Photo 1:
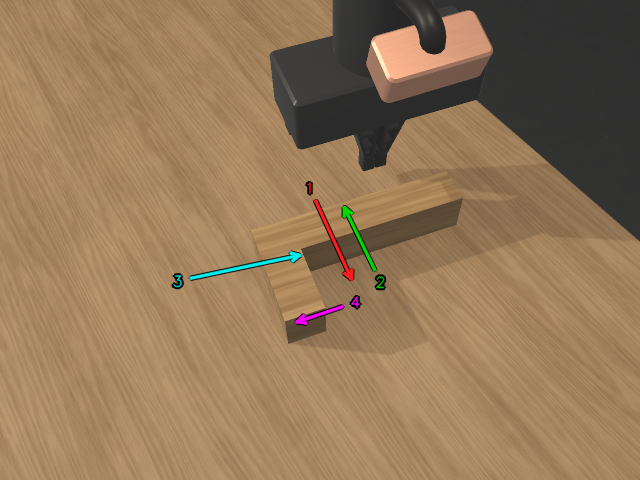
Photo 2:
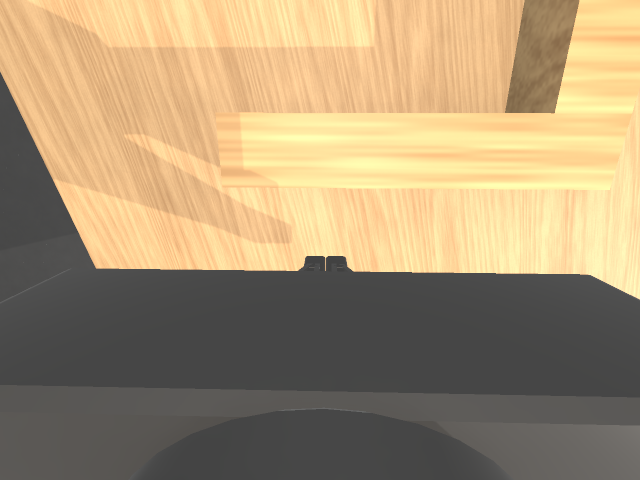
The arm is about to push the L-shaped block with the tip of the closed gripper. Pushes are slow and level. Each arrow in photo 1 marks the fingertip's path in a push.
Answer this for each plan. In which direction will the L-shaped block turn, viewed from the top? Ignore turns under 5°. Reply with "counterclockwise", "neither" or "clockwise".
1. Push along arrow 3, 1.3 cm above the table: neither
